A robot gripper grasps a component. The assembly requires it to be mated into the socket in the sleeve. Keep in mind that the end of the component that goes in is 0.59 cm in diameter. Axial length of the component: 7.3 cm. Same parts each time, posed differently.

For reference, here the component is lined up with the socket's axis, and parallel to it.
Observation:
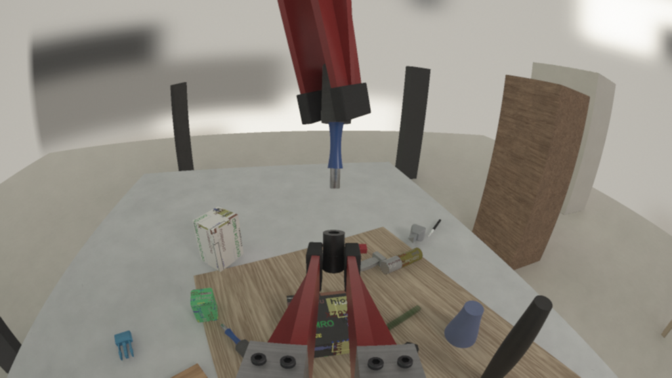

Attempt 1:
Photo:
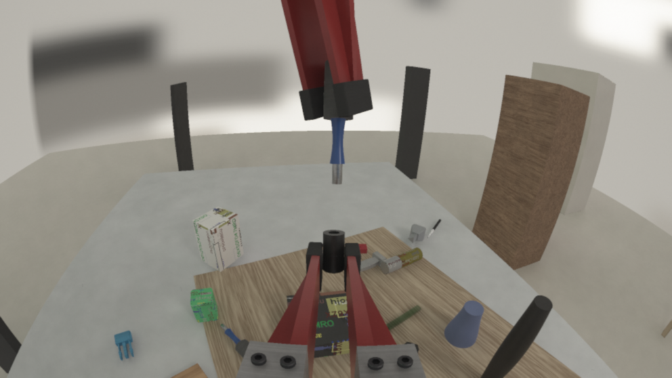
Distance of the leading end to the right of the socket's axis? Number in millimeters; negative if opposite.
1.2

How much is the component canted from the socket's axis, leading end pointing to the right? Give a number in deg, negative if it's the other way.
0
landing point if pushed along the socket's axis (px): (335,232)
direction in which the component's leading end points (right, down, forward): [-0.02, 0.99, 0.12]

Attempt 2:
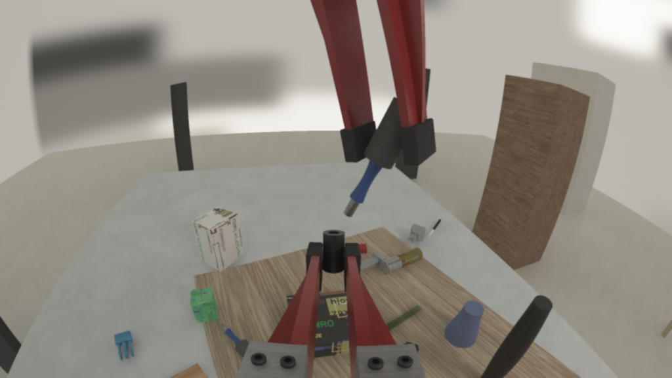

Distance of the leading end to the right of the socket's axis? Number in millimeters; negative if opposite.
8.0

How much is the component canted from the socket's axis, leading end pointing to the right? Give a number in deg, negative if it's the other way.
-24
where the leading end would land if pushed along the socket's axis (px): (347,231)
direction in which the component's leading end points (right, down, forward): [-0.42, 0.81, 0.42]

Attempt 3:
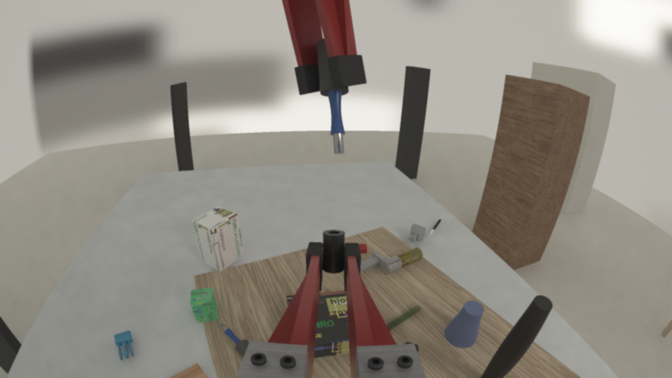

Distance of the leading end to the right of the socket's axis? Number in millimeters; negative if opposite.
2.2

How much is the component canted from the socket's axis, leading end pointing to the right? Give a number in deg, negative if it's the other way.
5
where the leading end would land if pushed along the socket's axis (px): (337,231)
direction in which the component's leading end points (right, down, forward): [0.07, 1.00, 0.01]

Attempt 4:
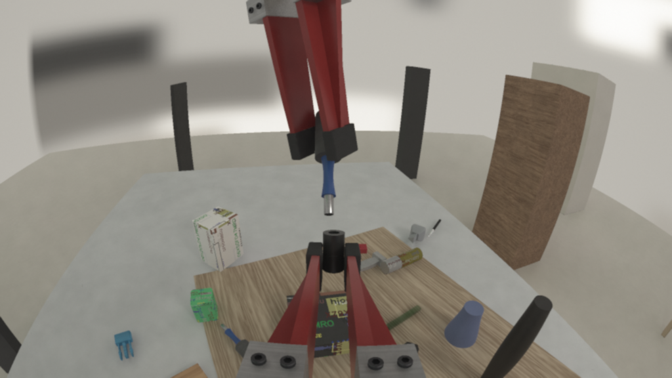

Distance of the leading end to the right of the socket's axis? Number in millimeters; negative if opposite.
-3.2

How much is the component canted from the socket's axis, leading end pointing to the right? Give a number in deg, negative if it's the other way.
2
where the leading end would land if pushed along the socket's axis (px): (328,231)
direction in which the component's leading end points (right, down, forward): [0.03, 0.92, -0.38]
